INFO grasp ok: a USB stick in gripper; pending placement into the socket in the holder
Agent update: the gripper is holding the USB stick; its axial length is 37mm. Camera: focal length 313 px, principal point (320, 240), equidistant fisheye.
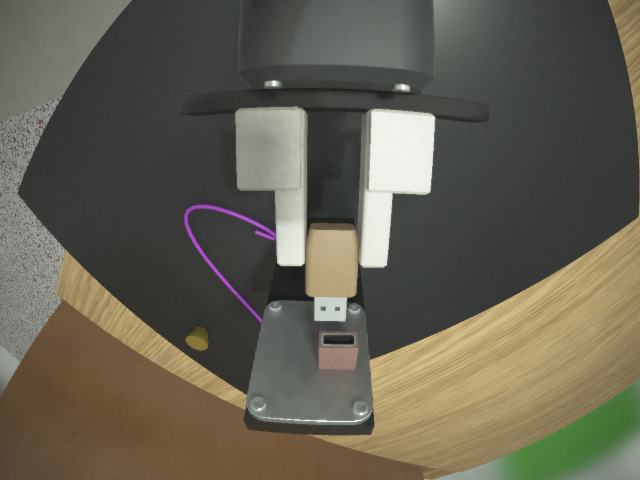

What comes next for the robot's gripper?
Tilt the USB stick's tail end 15.5° nearer to the camera, pivoting on its tip. Shift the USB stick 4 mm to the right and 3 mm nearer to the camera. Then slide it straight in.
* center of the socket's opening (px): (338, 339)
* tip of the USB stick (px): (329, 318)
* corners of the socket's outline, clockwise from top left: (323, 334), (353, 335), (354, 344), (323, 344)
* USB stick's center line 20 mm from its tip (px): (331, 271)
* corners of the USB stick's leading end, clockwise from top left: (314, 314), (344, 315), (345, 321), (314, 321)
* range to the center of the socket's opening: 12.8 cm
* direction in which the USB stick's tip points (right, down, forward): [-0.01, 0.95, 0.32]
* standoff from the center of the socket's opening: 10 mm
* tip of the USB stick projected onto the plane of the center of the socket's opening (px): (329, 333)
